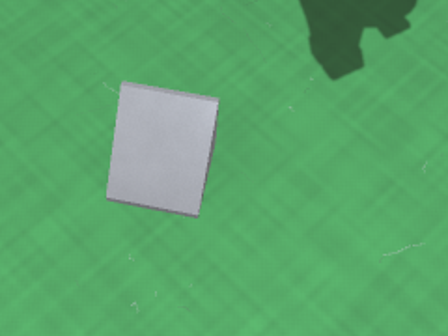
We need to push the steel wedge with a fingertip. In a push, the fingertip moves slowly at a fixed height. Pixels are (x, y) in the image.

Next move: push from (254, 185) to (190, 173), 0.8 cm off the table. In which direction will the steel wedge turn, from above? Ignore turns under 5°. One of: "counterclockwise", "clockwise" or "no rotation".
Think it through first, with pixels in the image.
In the image, it goes mostly left.
The center of mass is at (164, 146). Projected to the push's height, it's at (164, 151).
The push's line passes below the center of mass.
Pushing left, below the center of mass, turns it clockwise.
Answer: clockwise
